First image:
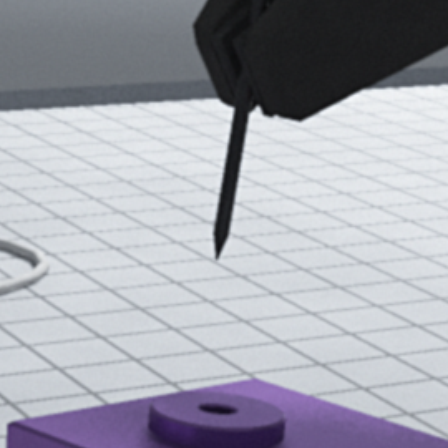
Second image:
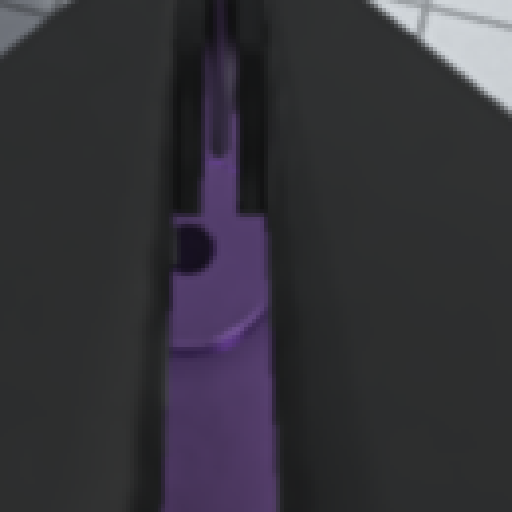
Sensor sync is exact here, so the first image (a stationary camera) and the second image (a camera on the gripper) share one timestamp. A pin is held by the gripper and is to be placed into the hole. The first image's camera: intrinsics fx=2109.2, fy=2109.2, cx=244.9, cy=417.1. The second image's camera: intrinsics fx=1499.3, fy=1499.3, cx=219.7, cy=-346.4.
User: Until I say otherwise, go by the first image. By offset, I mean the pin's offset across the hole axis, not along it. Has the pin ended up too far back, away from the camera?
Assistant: Yes

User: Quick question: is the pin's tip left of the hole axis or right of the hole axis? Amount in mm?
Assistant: 2.0 mm left

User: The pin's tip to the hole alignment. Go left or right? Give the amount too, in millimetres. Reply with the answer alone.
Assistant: 2.0 mm right

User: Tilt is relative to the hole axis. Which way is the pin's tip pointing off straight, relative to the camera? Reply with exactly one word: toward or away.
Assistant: toward

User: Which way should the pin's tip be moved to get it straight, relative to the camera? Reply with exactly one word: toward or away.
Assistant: away

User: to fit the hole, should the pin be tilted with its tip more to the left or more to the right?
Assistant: right

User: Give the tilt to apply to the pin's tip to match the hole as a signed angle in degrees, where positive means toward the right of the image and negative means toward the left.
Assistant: +4°

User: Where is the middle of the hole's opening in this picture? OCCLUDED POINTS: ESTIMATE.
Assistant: [218, 408]

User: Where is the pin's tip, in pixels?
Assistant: [216, 260]

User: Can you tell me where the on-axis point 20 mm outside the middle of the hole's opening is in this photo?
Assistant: [231, 264]

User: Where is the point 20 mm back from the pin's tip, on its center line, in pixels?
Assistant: [241, 111]

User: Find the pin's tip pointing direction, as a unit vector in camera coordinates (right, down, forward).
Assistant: [-0.17, 0.97, 0.18]

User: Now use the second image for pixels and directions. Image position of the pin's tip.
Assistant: [219, 157]

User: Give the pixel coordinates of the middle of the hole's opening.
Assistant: [188, 246]

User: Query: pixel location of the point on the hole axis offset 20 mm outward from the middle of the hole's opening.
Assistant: [184, 153]

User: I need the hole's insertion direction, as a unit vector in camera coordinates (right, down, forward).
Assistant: [0.00, 0.69, 0.72]

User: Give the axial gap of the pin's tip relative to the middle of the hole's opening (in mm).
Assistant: 19.9

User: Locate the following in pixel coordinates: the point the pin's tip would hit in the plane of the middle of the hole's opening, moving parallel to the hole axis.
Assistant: [219, 249]

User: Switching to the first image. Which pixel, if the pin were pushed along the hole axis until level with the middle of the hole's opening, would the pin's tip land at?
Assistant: [203, 403]
